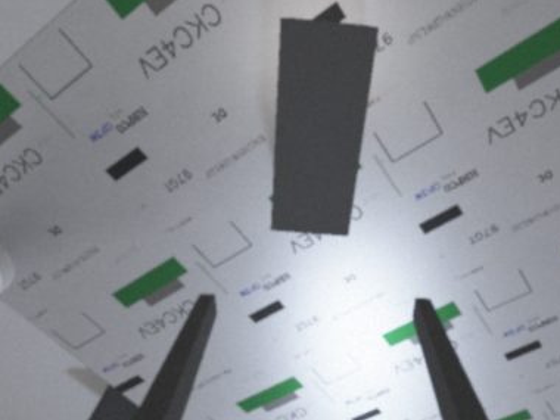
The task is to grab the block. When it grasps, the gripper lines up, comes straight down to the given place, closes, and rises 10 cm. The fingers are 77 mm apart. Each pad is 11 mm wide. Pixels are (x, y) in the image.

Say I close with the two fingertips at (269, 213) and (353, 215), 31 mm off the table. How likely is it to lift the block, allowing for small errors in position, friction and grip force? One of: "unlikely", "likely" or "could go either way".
could go either way
